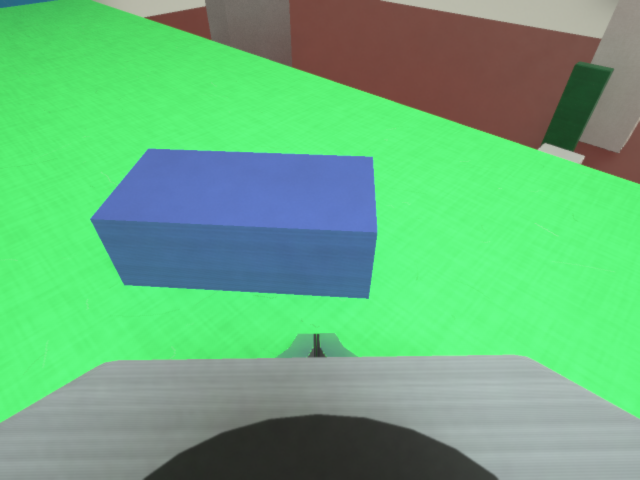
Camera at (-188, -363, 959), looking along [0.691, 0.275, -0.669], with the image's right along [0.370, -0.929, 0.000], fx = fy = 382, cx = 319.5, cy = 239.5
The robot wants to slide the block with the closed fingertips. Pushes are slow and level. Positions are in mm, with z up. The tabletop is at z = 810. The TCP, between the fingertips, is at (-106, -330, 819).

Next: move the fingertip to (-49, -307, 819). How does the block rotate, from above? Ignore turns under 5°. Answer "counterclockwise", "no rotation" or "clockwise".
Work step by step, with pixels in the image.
The push goes from (316, 348) to (317, 247).
In the image, it goes mostly up.
The center of mass is at (251, 219). Projected to the push's height, it's at (254, 237).
The push's line passes right of the center of mass.
Pushing up, right of the center of mass, turns it counterclockwise.
Answer: counterclockwise

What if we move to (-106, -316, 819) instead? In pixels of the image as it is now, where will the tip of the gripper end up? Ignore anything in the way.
(287, 337)

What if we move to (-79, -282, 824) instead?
(247, 265)
